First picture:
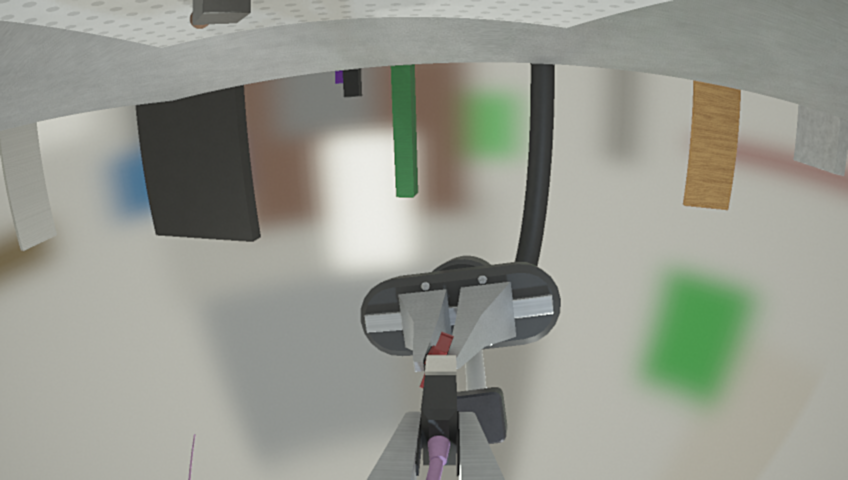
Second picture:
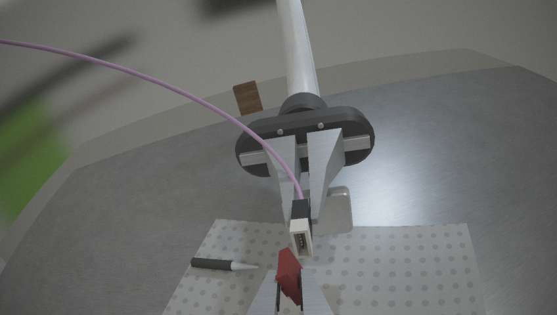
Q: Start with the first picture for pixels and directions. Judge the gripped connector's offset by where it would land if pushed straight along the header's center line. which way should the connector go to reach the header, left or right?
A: right
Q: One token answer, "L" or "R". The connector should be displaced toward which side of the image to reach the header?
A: R
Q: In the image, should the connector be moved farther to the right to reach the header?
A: Yes
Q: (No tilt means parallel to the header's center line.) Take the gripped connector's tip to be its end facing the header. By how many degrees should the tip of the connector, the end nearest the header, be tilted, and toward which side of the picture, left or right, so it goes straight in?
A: 7° to the right
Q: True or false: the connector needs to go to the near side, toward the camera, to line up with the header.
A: True
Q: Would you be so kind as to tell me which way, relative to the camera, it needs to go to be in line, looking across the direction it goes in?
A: Toward the camera
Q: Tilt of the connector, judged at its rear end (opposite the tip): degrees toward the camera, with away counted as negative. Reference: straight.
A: -12°
